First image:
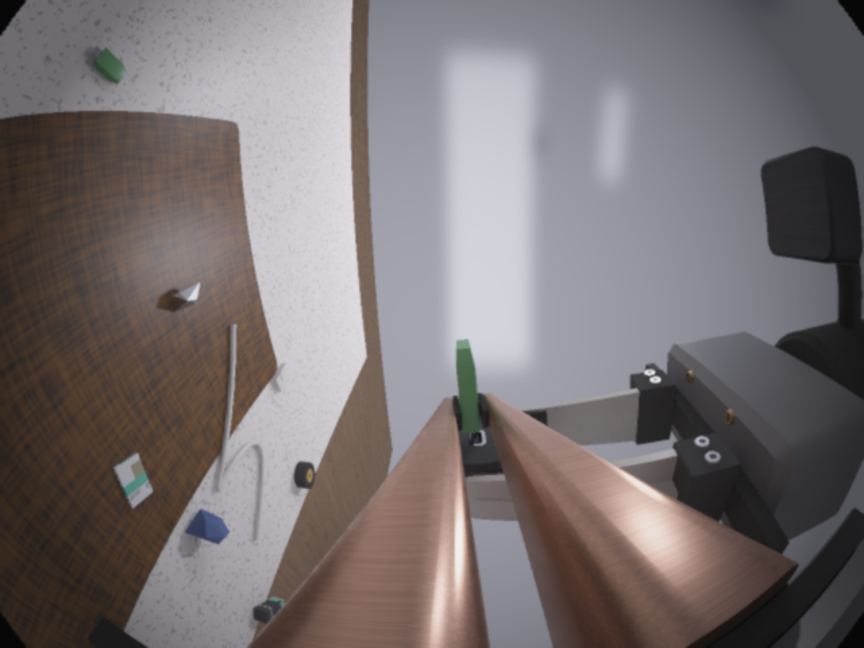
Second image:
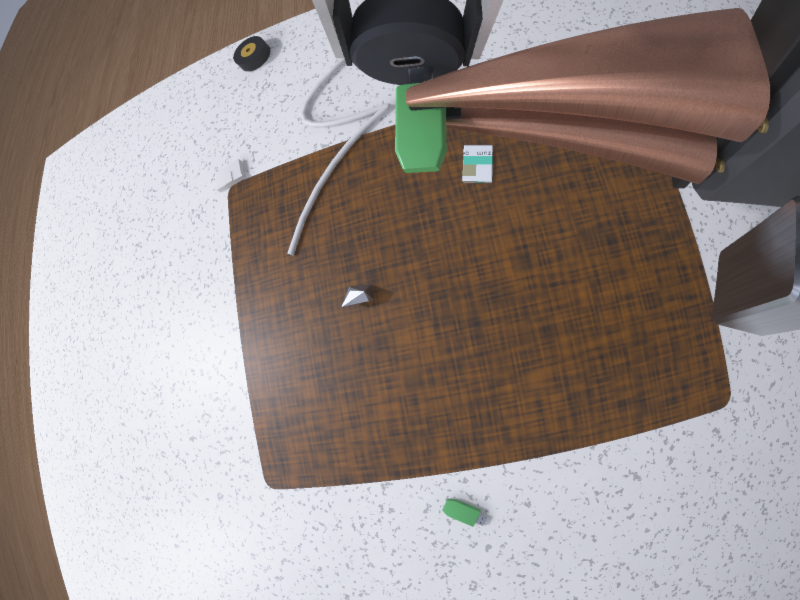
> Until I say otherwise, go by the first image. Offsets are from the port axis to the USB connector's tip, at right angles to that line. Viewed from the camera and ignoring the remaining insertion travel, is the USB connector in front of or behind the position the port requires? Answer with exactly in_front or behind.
in_front
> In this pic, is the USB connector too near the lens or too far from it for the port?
Too near
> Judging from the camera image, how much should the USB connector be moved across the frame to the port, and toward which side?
2.2 mm toward the right
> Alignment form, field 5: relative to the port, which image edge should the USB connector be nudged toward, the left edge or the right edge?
Right edge
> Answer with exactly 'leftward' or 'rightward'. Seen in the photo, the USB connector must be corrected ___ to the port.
rightward
